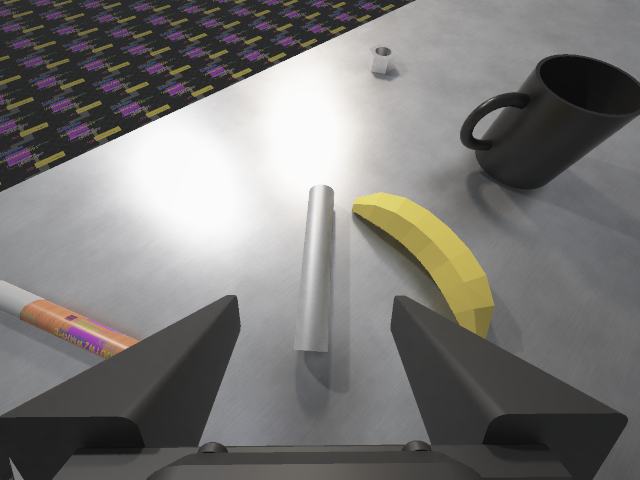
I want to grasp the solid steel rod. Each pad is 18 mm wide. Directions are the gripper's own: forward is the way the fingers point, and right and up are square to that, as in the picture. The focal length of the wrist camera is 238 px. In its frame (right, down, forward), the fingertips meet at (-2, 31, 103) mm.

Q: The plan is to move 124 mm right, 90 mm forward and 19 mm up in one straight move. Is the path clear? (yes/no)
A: no

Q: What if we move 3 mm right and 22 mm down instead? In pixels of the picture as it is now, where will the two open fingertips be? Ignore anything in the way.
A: (249, 352) and (392, 352)

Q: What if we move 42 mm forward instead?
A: (260, 269) and (371, 269)
